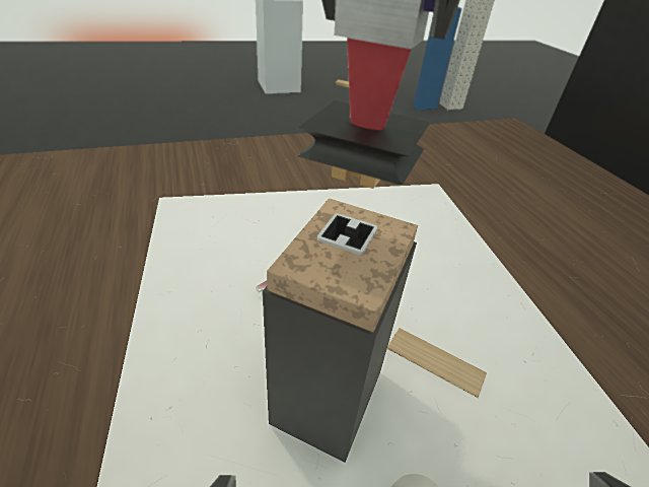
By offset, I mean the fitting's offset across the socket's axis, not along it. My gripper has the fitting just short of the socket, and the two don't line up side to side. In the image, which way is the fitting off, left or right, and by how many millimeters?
Right, 1.5 mm
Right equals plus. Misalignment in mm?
1.5 mm
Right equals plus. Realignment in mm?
-1.5 mm
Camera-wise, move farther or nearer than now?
Farther
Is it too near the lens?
Yes
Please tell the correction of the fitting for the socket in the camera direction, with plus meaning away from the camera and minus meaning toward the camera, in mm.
+3.9 mm
